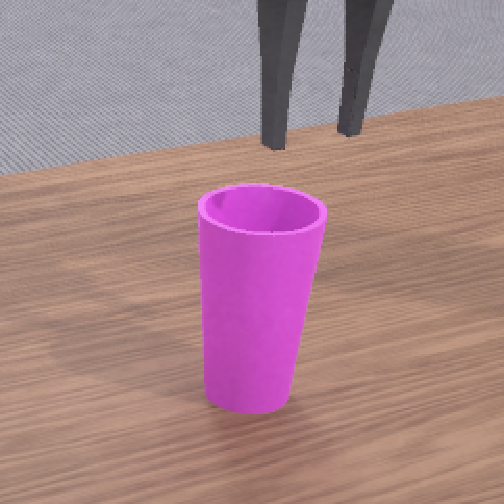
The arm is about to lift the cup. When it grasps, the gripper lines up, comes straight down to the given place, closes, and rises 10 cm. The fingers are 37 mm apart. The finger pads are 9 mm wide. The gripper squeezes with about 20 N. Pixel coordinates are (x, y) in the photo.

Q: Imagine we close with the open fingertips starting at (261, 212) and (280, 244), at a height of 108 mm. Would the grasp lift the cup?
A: No
